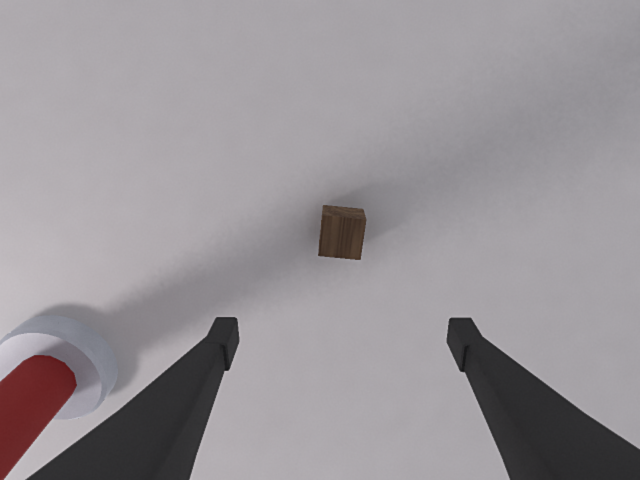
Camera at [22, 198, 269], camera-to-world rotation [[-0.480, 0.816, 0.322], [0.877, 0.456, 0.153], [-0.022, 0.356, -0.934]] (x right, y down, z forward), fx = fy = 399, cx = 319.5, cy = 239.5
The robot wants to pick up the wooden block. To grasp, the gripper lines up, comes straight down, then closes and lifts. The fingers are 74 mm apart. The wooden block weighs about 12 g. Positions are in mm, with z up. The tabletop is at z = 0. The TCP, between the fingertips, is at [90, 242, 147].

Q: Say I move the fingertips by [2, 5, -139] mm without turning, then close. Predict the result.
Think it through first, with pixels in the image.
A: Open fingertips: [287, 220] and [395, 220]
Their height above the table: 9 mm
Way in: clear.
The fingers overlap it by 16 mm from their tips.
Width at the pads: 28 mm
Once gripped, the pads press on it about 5° from head-on.
Weight: about 12 g
Center of mass: [341, 231], 7 mm horizontally from the middle of where it's gripped
The pads can hold that.
Answer: It's held firmly, and lifts cleanly.

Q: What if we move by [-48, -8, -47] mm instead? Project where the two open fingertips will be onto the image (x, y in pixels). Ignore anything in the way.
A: [291, 174] and [466, 173]

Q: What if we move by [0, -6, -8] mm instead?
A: [229, 311] and [428, 311]

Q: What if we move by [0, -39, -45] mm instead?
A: [180, 235] and [345, 235]

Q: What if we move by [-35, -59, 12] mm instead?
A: [91, 172] and [356, 169]
